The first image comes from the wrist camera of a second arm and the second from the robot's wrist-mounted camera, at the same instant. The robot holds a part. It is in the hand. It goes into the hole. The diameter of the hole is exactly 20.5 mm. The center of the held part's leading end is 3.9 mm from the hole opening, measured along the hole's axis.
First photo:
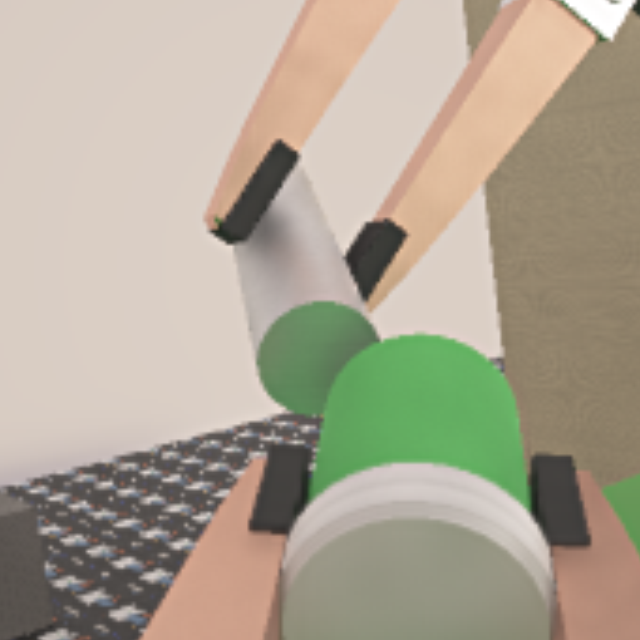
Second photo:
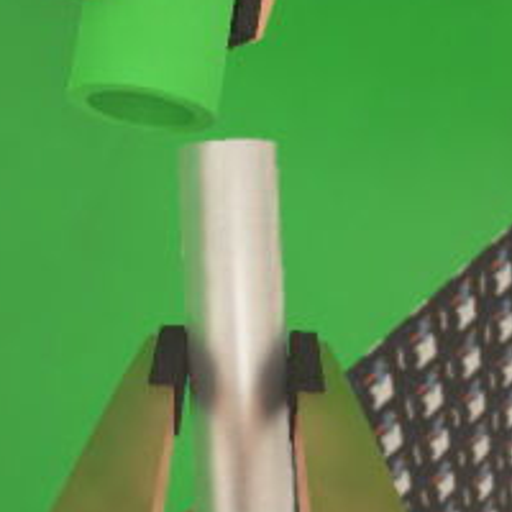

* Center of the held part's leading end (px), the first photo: [320, 359]
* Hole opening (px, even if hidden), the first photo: [420, 421]
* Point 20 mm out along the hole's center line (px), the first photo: [422, 362]
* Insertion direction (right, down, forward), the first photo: [-0.08, 0.35, -0.93]
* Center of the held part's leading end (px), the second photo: [226, 146]
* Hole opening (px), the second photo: [141, 110]
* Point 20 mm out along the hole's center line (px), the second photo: [124, 215]
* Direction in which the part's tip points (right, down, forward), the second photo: [-0.05, -1.00, 0.02]
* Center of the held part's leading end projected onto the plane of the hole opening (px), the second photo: [229, 126]
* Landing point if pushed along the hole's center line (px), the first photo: [317, 371]

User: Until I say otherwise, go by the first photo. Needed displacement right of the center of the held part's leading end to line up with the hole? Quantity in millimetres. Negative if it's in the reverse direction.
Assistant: 15.6

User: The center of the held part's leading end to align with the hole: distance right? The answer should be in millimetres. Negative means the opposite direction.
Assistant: 15.6

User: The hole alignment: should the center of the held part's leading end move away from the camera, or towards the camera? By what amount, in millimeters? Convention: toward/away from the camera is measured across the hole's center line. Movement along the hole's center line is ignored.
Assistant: 6.0 mm away

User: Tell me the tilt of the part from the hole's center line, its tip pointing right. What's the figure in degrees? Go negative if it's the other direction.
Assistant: 13

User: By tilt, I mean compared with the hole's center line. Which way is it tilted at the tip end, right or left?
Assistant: right

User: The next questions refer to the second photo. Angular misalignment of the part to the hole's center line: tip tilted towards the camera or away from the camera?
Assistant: Towards

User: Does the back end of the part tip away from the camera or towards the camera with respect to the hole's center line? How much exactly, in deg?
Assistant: 7 degrees away
